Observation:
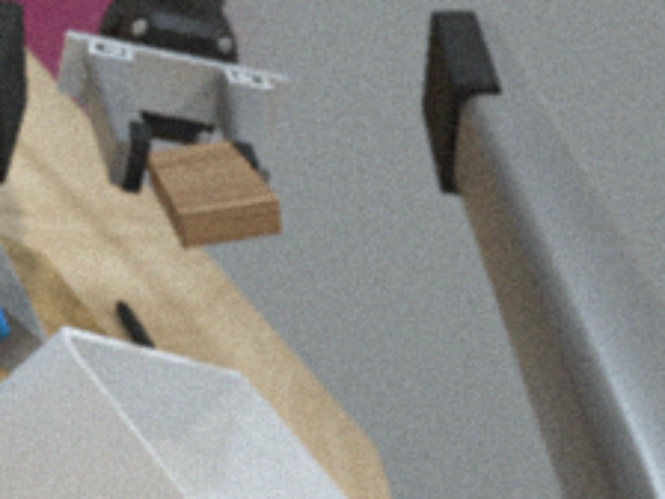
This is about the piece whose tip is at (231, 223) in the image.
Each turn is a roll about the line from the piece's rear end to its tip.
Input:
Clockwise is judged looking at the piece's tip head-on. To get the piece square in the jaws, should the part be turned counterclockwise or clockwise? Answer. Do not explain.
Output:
clockwise

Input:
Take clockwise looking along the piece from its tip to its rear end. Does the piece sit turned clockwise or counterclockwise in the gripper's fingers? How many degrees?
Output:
19° counterclockwise

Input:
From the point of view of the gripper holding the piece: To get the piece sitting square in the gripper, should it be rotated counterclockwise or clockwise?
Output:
counterclockwise
